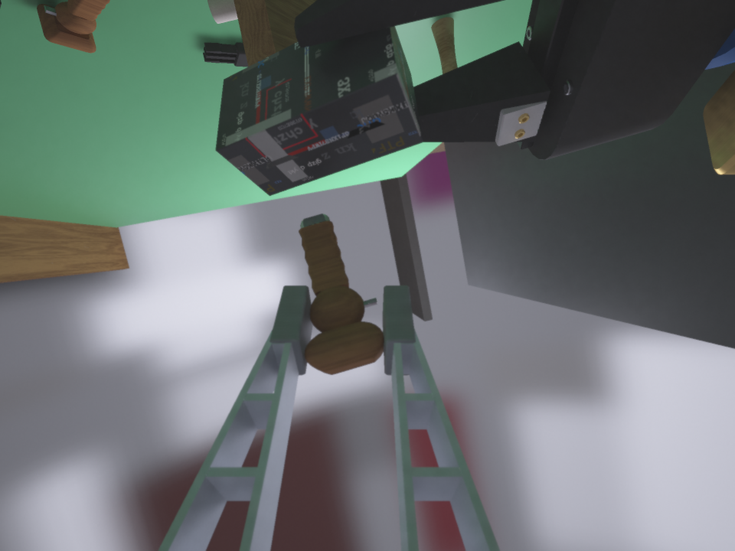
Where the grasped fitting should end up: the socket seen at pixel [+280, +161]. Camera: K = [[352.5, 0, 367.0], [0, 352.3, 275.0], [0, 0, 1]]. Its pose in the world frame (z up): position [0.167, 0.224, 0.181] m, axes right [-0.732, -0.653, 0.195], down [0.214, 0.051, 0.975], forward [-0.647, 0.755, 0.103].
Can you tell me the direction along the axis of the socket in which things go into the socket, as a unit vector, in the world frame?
[-0.39, 0.30, -0.87]

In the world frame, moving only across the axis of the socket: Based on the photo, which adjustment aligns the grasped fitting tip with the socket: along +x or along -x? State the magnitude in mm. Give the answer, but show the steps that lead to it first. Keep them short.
Move right ≈ -12.6 mm, along [-0.84, -0.49, 0.21]
Move farther from the camera ≈ -21.5 mm, along [-0.37, 0.82, 0.44]
x: -12.6 × -0.84 + -21.5 × -0.37 = 18.5 mm
=> 18.5 mm +x

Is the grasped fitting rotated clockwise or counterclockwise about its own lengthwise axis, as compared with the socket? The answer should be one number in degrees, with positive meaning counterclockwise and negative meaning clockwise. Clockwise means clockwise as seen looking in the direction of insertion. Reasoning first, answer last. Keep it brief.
Across its leading end, its midline runs from (301, 220) to (325, 213)
Matched to the socket, that would run from (302, 222) to (323, 212)
So it's rolled about 18° clockwise
=> -18

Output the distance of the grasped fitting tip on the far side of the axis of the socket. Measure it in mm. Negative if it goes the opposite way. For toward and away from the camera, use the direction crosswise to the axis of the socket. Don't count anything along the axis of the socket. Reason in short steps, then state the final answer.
Leading end at (313, 217), socket at (280, 161)
Gap along the axis ≈ 9.5 mm
Pushed straight in, it lands at (312, 198)
Its miss has a component of 34.8 px farther from the camera
Scale that way ≈ 1.62 px/mm
Offset = 34.8 / 1.62 = 21.5 mm
=> +21.5

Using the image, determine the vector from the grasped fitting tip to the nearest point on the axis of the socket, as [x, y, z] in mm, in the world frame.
[18.5, -11.3, -12.2]

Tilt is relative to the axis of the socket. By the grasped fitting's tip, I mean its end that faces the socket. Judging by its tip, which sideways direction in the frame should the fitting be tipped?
Right

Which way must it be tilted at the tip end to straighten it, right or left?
right

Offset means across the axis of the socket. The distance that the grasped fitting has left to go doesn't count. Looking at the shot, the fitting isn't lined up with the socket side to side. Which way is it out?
Right

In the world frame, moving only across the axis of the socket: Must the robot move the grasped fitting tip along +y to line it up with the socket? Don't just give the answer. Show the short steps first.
Move right ≈ -12.6 mm, along [-0.84, -0.49, 0.21]
Move farther from the camera ≈ -21.5 mm, along [-0.37, 0.82, 0.44]
y: -12.6 × -0.49 + -21.5 × 0.82 = -11.5 mm
=> No

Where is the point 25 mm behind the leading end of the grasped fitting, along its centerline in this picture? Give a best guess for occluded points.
(327, 271)

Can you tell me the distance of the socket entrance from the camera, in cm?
13.8 cm

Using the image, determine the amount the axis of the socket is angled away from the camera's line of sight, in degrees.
49

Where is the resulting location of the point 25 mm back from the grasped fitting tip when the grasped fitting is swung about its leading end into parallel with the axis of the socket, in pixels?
(314, 272)
